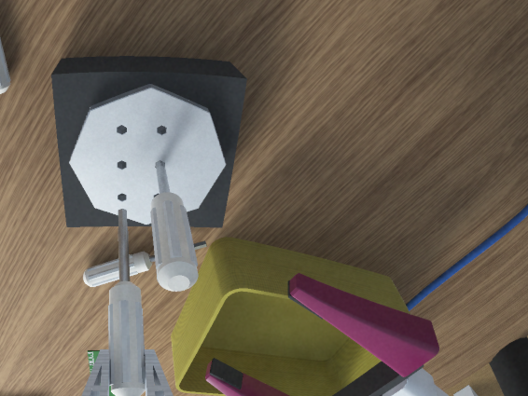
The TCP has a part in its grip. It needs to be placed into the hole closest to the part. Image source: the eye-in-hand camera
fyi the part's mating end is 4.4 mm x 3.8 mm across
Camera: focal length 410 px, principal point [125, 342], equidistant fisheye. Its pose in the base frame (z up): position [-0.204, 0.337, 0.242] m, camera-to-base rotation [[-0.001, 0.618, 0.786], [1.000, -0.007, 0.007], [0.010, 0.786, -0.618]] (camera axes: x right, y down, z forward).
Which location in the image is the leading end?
[122, 210]

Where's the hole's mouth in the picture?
[122, 197]

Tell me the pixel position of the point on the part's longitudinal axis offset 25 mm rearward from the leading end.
[123, 258]

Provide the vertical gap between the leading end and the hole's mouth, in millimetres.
13.9

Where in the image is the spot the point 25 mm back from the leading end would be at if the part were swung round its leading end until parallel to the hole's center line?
[122, 244]

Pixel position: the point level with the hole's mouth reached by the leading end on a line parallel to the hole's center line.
[122, 195]

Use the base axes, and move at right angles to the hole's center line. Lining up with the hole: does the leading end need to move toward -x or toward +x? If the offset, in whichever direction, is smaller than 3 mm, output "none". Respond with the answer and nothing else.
none

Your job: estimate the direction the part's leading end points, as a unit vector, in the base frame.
[-0.35, -0.02, -0.94]

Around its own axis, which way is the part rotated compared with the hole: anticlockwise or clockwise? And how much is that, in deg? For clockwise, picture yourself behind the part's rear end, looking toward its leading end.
Hard to tell from this view: somewhere between 26° clockwise and 5° anticlockwise. A closer look or another angle would help.

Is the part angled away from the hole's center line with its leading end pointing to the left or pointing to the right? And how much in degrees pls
1° left

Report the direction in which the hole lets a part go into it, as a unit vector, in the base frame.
[0.00, 0.00, -1.00]

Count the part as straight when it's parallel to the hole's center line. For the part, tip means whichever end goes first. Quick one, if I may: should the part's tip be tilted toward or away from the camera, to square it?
Away

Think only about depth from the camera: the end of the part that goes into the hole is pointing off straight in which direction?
Toward the camera

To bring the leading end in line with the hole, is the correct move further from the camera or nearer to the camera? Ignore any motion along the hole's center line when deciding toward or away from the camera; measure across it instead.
Further

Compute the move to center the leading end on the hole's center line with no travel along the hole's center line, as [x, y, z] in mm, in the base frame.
[1.4, 0.0, 0.0]
